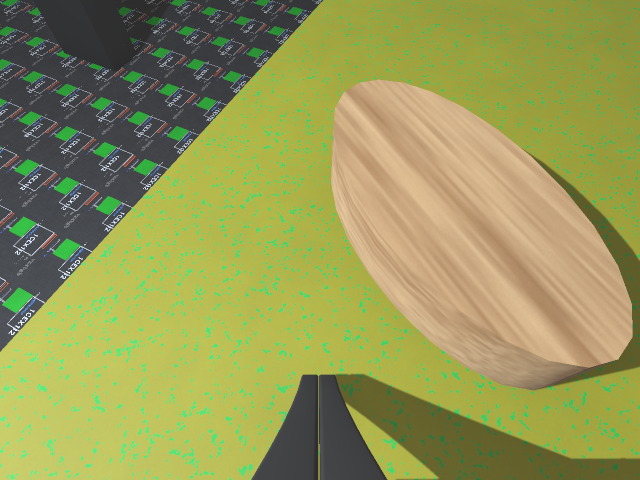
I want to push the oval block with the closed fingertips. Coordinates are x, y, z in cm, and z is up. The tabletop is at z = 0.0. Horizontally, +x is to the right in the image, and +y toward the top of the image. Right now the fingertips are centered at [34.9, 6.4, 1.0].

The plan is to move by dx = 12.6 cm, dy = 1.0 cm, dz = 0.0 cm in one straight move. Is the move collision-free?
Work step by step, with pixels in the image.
Path of the gripper's tip: [318, 380] to [619, 355]
Height above the table: 1.0 cm to 1.0 cm
After 6.1 cm, a finger hits the oval block at [483, 362].
Answer: No.

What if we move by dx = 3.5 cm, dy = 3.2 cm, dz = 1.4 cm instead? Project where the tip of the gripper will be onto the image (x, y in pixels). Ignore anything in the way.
[401, 294]
